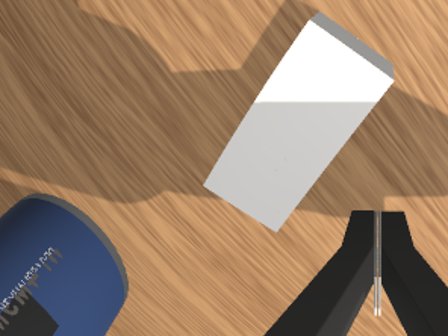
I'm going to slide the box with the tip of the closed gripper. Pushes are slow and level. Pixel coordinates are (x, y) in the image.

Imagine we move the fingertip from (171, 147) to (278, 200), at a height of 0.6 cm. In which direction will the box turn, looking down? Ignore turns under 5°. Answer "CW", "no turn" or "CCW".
CCW
